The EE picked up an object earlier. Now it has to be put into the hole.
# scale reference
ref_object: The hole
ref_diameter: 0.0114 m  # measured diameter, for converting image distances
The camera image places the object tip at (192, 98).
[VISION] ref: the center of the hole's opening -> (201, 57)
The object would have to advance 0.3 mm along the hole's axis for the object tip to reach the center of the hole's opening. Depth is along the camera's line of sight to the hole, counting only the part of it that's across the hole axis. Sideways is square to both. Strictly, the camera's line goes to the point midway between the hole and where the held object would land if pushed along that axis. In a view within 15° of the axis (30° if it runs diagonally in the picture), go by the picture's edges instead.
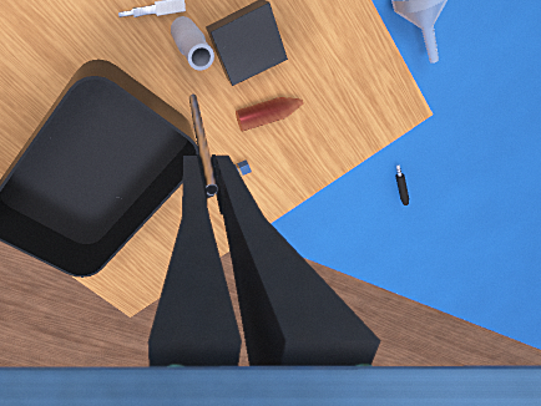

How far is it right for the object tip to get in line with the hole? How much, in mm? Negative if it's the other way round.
16
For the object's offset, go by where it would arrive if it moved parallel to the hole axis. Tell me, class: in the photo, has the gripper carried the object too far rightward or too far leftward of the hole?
It has carried it too far leftward.
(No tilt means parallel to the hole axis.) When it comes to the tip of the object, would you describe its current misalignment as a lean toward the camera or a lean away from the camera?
Away
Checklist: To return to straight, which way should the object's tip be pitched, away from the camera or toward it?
The tip should be pitched 2° toward the camera.
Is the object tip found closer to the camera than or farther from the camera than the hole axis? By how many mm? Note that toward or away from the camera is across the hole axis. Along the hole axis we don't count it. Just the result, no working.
farther, 20 mm
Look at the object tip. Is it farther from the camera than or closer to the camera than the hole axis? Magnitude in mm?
farther, 20 mm
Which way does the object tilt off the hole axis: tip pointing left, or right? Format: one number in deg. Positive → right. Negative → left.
4
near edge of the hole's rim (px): (196, 48)
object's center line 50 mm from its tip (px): (199, 130)
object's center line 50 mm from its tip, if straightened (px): (206, 130)
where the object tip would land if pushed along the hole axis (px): (192, 97)
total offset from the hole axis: 26 mm
